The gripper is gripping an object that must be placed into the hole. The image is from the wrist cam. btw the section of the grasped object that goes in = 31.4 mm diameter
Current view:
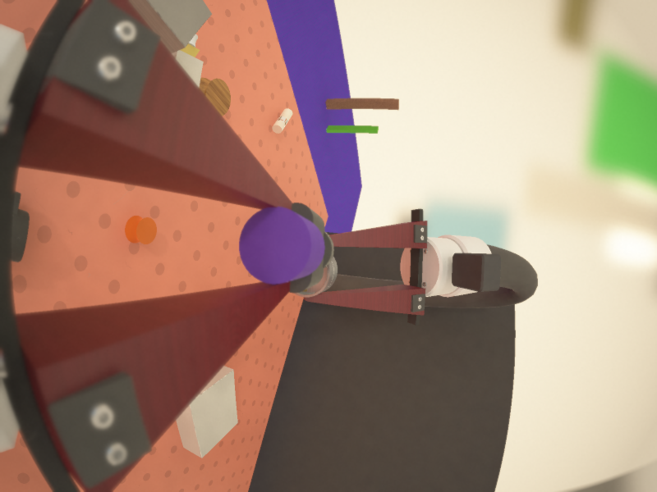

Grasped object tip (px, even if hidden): [312, 249]
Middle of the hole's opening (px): [304, 271]
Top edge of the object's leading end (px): [309, 229]
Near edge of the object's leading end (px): [333, 247]
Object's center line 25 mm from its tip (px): [303, 248]
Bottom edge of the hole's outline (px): [307, 294]
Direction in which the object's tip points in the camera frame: [0.16, 0.04, 0.99]
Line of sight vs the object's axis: 12°
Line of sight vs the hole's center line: 22°
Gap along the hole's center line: 13.6 mm
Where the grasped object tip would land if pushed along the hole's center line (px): [318, 249]
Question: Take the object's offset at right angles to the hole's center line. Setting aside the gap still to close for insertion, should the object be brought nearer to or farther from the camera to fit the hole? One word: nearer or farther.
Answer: farther
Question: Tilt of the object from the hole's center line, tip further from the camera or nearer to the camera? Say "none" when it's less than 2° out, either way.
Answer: Further
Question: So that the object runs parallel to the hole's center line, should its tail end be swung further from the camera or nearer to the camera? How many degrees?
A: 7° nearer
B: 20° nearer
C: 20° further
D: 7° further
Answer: D
